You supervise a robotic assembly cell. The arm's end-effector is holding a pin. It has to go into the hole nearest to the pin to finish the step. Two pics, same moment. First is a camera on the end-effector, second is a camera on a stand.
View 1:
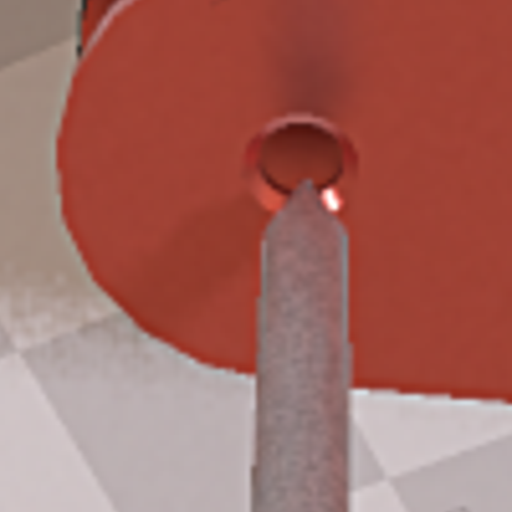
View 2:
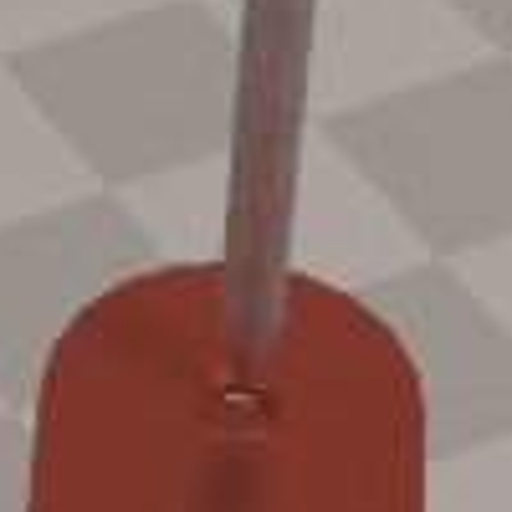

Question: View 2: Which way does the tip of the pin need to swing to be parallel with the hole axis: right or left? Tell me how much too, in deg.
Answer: 0°

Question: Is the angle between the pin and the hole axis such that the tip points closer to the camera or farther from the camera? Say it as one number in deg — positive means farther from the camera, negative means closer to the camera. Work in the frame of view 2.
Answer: +1

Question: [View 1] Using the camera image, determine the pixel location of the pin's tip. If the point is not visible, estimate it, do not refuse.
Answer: (306, 185)

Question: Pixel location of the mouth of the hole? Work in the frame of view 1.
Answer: (300, 167)

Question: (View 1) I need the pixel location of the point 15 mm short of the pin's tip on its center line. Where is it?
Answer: (303, 330)

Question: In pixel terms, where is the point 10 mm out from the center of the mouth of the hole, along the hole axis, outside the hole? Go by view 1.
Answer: (297, 257)

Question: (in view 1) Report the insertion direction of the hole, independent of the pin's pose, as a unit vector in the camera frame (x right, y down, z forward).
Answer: [0.00, -0.43, 0.90]

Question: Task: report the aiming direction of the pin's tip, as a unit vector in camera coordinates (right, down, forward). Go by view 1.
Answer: [-0.01, -0.43, 0.90]

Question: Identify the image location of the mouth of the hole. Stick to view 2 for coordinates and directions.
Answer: (235, 403)

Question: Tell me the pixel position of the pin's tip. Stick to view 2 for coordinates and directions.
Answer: (244, 378)

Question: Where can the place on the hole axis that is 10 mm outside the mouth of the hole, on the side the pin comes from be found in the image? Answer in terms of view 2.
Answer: (243, 306)

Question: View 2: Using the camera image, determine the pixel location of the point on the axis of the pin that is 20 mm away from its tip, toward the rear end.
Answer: (263, 175)

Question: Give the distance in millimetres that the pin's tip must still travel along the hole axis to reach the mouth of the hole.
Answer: 3 mm

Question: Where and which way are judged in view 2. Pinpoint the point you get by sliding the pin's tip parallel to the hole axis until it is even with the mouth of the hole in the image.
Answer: (242, 407)

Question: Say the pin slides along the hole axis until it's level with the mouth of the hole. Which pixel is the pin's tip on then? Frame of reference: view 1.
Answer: (307, 159)

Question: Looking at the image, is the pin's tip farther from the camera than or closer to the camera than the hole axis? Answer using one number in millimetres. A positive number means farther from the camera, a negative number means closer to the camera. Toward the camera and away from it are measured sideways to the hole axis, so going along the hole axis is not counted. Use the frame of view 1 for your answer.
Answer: 0

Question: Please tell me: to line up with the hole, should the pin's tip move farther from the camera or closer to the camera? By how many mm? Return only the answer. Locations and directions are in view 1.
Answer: 0 mm
